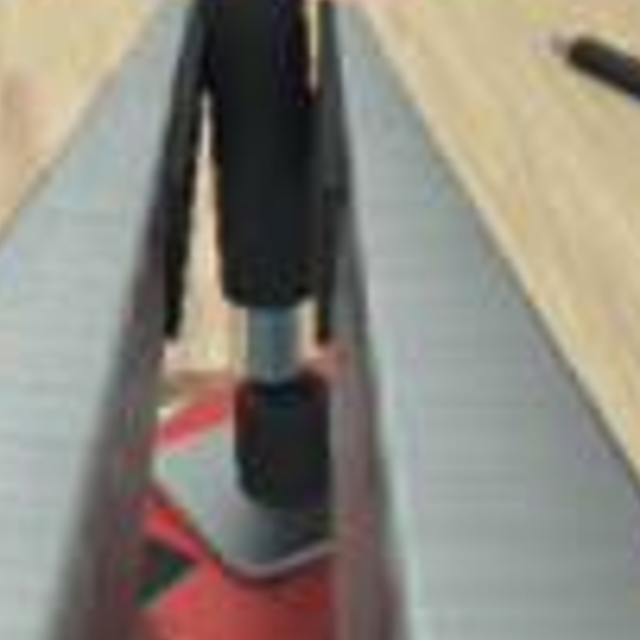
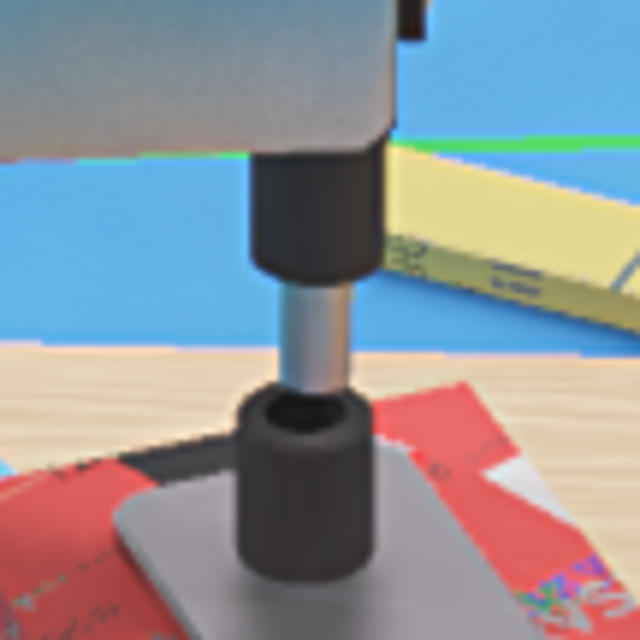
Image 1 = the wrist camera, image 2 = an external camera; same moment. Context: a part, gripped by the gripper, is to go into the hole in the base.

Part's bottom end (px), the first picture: (276, 373)
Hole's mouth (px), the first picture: (285, 390)
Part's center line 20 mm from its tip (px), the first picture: (265, 208)
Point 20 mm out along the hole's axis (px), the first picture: (285, 227)
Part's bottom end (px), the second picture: (314, 384)
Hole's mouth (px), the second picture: (305, 411)
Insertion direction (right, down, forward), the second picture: [-0.02, 0.83, 0.56]
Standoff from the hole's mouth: 1.9 mm
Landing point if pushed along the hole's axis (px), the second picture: (314, 405)
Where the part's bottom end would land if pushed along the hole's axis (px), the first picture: (276, 387)
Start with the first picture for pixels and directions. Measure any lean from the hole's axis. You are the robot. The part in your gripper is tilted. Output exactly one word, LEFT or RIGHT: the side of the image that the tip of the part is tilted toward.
RIGHT
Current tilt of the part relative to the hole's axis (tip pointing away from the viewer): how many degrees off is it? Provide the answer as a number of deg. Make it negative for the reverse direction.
-1
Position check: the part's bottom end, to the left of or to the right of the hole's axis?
Left
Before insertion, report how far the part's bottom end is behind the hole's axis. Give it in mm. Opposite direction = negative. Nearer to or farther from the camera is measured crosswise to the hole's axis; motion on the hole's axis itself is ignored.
0.5
